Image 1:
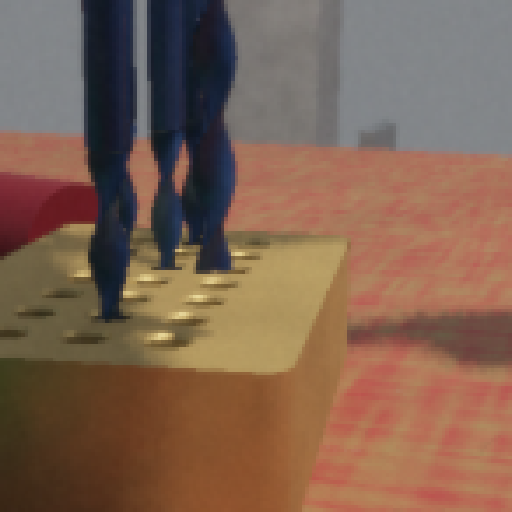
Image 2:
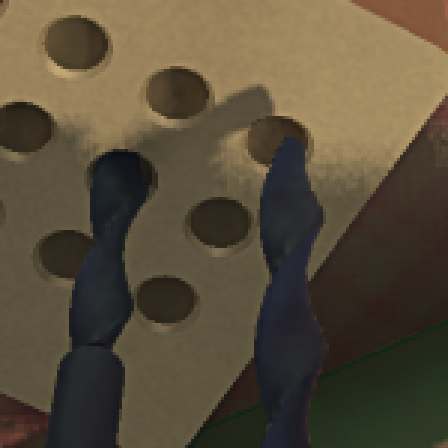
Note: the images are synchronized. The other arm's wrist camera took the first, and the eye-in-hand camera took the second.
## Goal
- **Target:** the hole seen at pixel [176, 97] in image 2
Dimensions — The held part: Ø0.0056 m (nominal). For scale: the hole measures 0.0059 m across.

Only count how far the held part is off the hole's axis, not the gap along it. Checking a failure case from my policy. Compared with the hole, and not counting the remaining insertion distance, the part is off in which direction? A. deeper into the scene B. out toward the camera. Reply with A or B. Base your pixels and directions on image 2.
B
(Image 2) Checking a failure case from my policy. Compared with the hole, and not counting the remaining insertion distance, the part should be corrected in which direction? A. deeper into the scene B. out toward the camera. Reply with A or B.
A
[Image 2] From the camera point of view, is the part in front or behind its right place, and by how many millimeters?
In front, 0.9 mm
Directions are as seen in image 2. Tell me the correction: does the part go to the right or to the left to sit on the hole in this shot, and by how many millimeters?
To the left, 10.9 millimeters
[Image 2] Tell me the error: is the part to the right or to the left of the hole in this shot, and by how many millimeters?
To the right, 10.9 millimeters
